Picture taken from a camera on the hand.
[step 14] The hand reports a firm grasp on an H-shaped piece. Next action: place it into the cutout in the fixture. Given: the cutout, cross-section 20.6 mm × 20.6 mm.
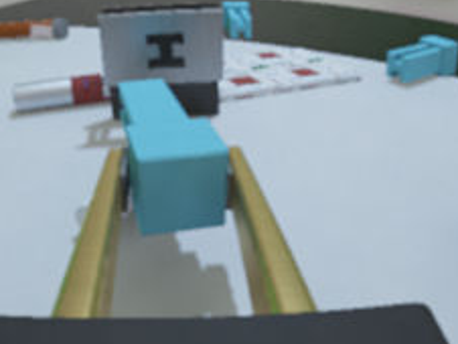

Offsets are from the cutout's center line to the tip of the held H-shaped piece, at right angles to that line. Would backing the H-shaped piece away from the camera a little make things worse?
Yes

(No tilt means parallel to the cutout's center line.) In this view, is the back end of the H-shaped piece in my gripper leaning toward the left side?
No

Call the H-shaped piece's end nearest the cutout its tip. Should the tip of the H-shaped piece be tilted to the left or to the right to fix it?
The tip should be tilted to the right.

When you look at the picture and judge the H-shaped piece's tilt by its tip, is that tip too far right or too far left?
The tip is too far left.

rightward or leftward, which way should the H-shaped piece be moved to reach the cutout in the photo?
rightward

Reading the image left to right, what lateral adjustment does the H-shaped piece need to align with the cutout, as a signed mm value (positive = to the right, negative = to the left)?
+12 mm

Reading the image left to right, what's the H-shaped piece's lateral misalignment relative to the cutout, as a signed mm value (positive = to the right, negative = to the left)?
-12 mm
